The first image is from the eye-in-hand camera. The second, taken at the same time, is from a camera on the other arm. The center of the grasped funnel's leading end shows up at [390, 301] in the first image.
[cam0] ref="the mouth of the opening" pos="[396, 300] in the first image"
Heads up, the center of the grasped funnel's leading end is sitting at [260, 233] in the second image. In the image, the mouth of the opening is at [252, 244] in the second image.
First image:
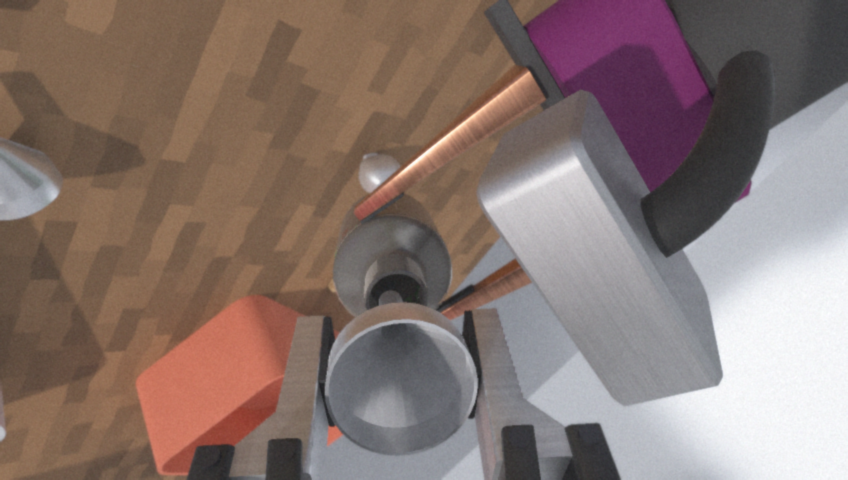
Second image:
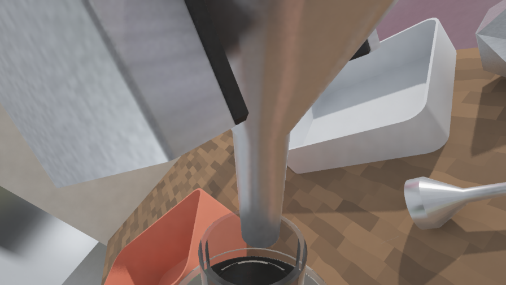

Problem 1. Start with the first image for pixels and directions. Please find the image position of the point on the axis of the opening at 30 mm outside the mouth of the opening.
[402, 340]
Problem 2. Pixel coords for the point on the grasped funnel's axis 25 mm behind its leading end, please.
[394, 334]
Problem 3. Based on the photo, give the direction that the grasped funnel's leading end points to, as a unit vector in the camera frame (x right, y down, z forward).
[-0.12, -0.26, 0.96]
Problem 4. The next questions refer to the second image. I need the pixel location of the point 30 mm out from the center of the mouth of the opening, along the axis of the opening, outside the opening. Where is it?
[252, 101]
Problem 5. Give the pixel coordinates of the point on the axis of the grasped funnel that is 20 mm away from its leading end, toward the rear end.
[261, 146]
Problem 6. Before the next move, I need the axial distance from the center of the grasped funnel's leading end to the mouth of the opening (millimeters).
1.4
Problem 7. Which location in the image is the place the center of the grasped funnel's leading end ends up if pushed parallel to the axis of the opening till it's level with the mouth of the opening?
[260, 238]
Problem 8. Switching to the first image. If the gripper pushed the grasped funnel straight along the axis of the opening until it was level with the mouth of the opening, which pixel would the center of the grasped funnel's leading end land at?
[390, 299]
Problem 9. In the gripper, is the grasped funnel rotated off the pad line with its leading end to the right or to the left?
Left
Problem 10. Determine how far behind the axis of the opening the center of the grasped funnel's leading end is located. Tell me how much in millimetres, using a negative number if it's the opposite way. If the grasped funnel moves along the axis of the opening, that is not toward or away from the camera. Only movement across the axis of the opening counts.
-0.5
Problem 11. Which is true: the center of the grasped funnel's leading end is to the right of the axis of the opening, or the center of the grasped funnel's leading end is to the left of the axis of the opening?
Left
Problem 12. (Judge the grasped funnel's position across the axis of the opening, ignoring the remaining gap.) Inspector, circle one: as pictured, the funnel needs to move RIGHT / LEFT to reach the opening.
Right
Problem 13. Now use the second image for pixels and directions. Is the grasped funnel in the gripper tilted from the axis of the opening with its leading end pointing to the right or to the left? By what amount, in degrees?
0°
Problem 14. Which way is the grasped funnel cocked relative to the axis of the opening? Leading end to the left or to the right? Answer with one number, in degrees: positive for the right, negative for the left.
0
